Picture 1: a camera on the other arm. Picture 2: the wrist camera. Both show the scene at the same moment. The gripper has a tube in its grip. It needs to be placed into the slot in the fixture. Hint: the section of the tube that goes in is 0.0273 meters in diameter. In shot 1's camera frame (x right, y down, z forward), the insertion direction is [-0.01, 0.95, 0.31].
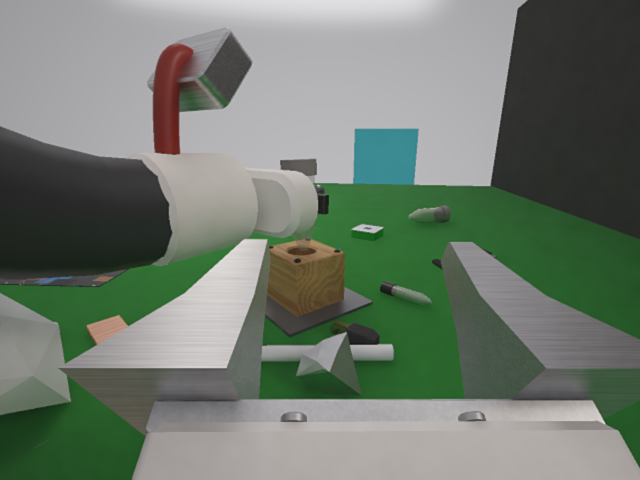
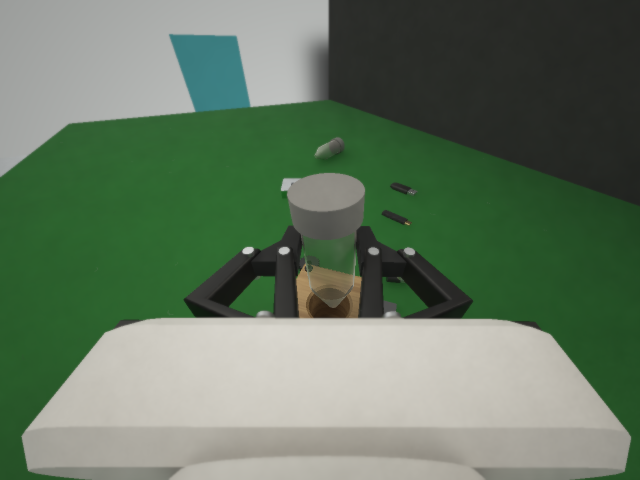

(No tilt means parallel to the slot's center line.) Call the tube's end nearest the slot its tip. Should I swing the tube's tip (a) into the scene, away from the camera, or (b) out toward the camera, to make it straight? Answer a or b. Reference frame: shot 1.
a
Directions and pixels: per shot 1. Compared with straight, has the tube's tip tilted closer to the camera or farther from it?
Closer to the camera.
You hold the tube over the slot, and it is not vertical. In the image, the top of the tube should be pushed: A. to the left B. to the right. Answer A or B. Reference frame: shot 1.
B
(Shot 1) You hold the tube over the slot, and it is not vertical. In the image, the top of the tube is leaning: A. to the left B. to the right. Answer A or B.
A
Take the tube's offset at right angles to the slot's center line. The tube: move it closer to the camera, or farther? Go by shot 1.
Farther
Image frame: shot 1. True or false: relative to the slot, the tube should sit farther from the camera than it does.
True
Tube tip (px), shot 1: (303, 250)
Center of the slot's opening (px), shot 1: (301, 250)
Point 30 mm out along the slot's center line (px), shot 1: (301, 219)
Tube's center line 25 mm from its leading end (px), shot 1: (302, 224)
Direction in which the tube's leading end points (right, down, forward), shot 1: [0.04, 0.96, 0.28]
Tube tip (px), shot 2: (333, 303)
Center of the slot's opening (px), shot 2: (329, 303)
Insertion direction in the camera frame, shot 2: [-0.01, 0.76, 0.65]
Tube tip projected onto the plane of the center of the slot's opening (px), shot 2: (333, 303)
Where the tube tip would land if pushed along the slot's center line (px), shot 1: (303, 250)
